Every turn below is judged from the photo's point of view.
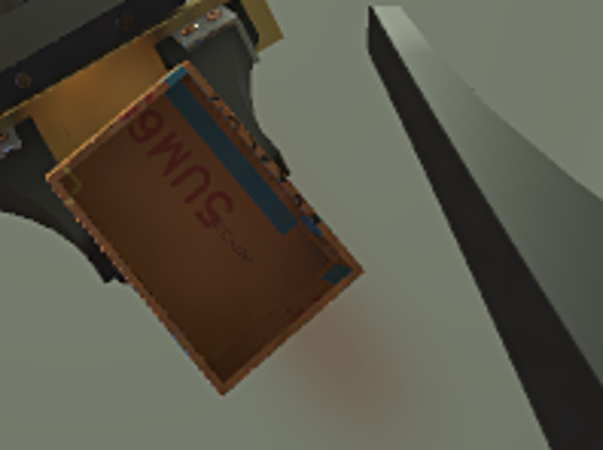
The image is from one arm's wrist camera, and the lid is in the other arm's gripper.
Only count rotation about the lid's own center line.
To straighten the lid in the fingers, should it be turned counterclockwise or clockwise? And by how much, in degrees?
Clockwise, 10°
